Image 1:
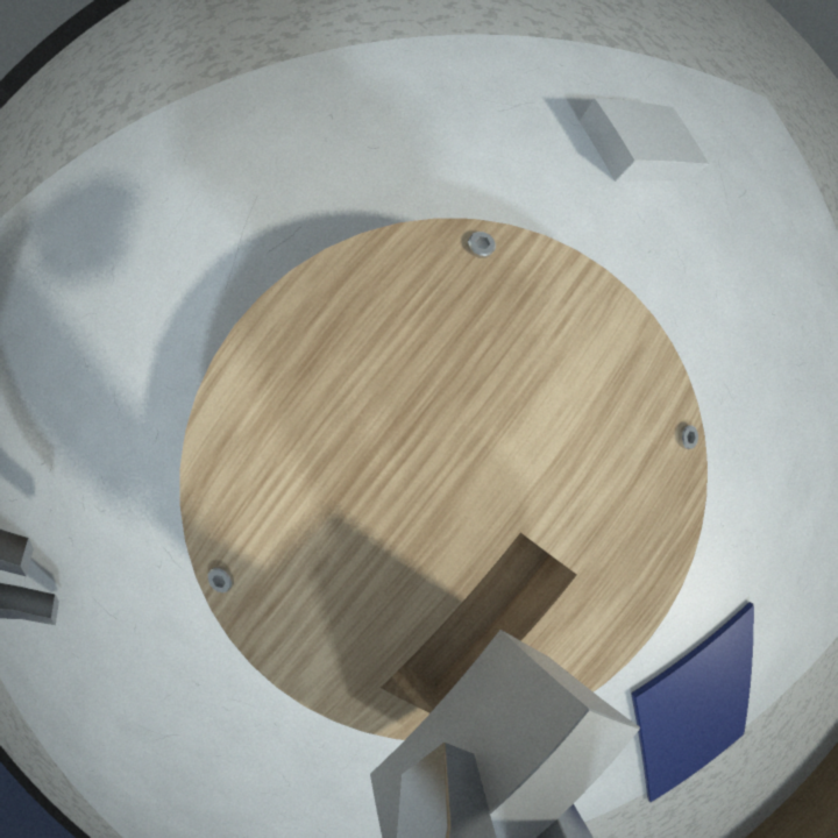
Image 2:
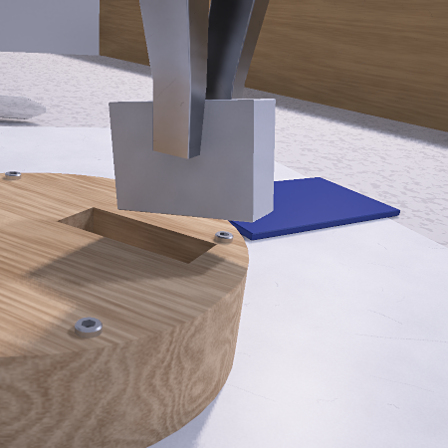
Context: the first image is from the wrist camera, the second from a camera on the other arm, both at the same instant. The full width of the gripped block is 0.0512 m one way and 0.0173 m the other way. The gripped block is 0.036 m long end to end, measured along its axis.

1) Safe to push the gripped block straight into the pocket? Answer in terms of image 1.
Not yet. Tilt the gripped block's rear end 10° left and 3° to the far side, pivoting on its leading end. Move the gripped block 11 mm right and 17 mm to the near side. Then push it straight in.
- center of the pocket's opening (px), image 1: (479,637)
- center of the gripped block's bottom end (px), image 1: (459,721)
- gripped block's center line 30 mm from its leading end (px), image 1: (507,804)
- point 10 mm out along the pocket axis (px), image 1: (487,659)
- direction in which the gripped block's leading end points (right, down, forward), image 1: [-0.21, 0.11, 0.97]
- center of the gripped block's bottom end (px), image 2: (193,210)
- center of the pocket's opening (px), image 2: (136,232)
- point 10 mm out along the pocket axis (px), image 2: (137,205)
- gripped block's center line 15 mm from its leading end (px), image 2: (192,166)
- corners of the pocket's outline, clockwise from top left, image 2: (56,221), (93,207), (217,244), (188,263)
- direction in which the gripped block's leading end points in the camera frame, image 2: [0.02, 0.94, 0.35]
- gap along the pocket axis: 11 mm
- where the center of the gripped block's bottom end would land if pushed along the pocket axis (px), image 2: (190,240)
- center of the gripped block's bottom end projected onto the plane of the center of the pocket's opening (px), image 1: (453,695)
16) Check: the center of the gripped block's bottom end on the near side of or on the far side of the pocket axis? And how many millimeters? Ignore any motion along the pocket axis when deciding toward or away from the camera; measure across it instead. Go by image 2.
near side, 3 mm
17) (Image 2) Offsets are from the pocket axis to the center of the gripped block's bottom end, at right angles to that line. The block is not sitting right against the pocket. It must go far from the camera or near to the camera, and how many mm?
Far from the camera, by 3 mm.
